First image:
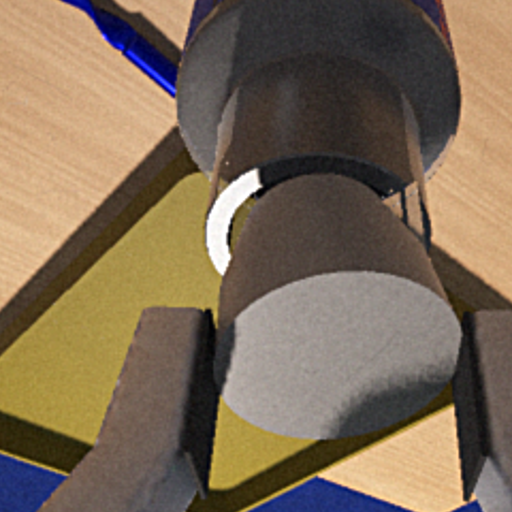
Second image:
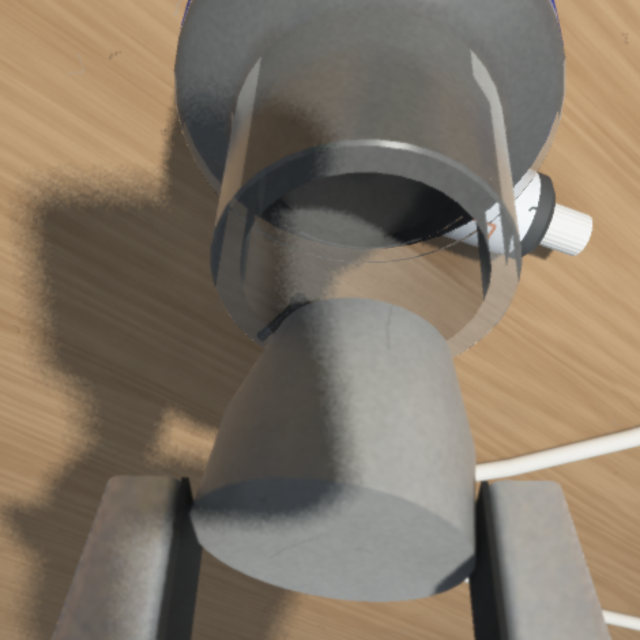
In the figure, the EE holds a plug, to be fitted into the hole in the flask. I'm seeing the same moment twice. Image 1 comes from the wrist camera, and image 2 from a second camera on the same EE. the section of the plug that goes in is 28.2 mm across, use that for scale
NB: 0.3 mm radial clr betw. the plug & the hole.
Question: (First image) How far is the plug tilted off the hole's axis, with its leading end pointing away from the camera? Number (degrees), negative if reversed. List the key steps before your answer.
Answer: If it were straight, the plug would be seen about 44° from end-on
It's seen about 39° from end-on
Its tail end leans 44 - 39 = 5° closer to the camera, so its leading end points farther from the camera
Final answer: 5

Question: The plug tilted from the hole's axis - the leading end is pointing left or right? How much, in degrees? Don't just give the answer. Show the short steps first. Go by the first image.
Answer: Leading end at (317, 235)
20 mm back along its center line: (335, 335)
If it were straight, that would be at (316, 346)
The difference has a component of 18.3 px right
At about 7.99 px/mm, that's 18.3 / 7.99 = 2.3 mm
Its tail end leans asin(2.3 / 20) = 7° that way, so its leading end points left
Final answer: left, 7°

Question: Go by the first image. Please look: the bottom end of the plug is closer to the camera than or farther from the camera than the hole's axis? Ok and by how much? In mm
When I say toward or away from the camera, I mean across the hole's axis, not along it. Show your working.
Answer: The first image: leading end at (317, 235), hole at (318, 244)
The second image: leading end at (362, 357), hole at (365, 279)
Let g be the gap along the axis, d the offset away from the first image's camera, and s the offset to the right in the first image
s ≈ -0.2 mm
In the first image it looks -1.3 mm out along the axis: 0.71 g + 0.71 d = -1.3
In the second image it looks 9.1 mm out along the axis: 0.68 g - 0.74 d - 0.03 s = 9.1
Solving: g = 5.5 mm, d = -7.3 mm
Final answer: closer, 7.3 mm
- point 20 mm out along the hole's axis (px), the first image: (318, 346)
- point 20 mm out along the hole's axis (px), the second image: (362, 416)
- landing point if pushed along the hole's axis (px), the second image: (363, 324)
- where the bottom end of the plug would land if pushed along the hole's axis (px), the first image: (317, 209)
